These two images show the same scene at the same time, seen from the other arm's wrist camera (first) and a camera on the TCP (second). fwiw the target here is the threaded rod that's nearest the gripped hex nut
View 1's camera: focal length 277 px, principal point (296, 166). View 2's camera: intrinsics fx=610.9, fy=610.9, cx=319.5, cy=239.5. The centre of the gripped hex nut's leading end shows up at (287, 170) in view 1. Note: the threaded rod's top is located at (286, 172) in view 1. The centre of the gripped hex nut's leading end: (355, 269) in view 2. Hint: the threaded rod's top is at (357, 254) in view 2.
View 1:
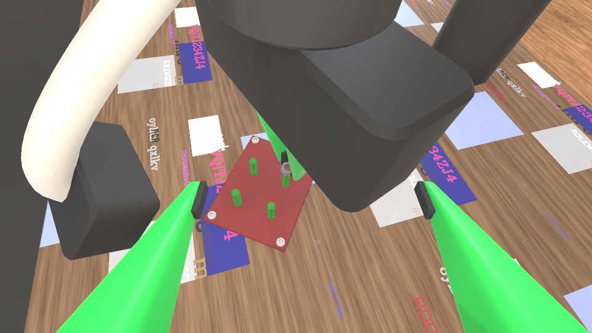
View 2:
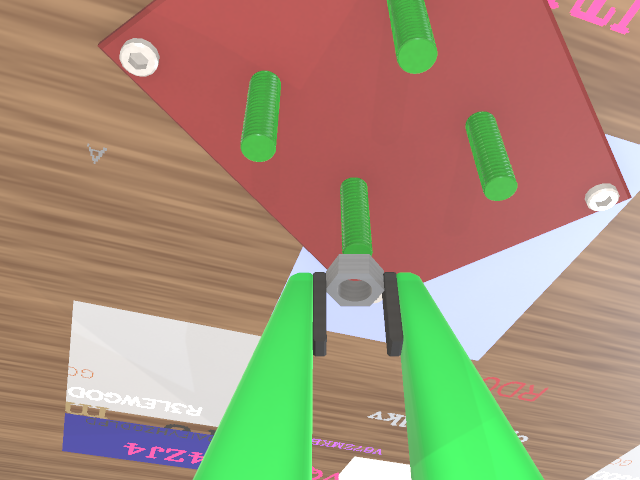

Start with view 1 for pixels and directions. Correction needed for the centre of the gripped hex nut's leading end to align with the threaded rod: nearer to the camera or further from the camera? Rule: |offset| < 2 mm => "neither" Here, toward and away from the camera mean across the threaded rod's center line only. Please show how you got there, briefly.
View 1: leading end at (287, 170), threaded rod at (286, 172)
View 2: leading end at (355, 269), threaded rod at (357, 254)
Let g be the gap along the axis, d the offset away from view 1's camera, and s the offset to the right in view 1
s ≈ 0.8 mm
In view 1 it looks 1.7 mm out along the axis: 0.51 g + 0.86 d = 1.7
In view 2 it looks 3.0 mm out along the axis: 0.74 g + 0.46 d + 0.5 s = 3.0
Solving: g = 3.6 mm, d = -0.2 mm
Final answer: neither
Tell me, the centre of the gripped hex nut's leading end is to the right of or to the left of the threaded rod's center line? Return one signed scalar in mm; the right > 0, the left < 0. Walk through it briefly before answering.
Leading end at (287, 170), threaded rod at (286, 172)
Gap along the axis ≈ 3.6 mm
Pushed straight on, it lands at (287, 172)
Its miss has a component of 1.0 px to the right
Scale that way ≈ 1.24 px/mm
Offset = 1.0 / 1.24 = 0.8 mm
Final answer: +0.8
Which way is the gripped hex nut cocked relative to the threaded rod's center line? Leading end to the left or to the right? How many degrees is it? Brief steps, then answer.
Leading end at (287, 170)
10 mm back along its center line: (288, 164)
If it were straight, that would be at (288, 163)
The difference has a component of 0.5 px to the right
At about 1.31 px/mm, that's 0.5 / 1.31 = 0.4 mm
Its tail end leans asin(0.4 / 10) = 2° that way, so its leading end points to the left
Final answer: 2° left
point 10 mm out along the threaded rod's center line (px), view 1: (286, 166)
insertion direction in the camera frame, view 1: [-0.06, 0.53, 0.84]
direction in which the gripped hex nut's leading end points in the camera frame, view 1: [-0.10, 0.49, 0.87]
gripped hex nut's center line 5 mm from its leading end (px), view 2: (354, 290)
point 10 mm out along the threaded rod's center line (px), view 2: (359, 294)
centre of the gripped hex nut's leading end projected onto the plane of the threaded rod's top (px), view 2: (354, 256)
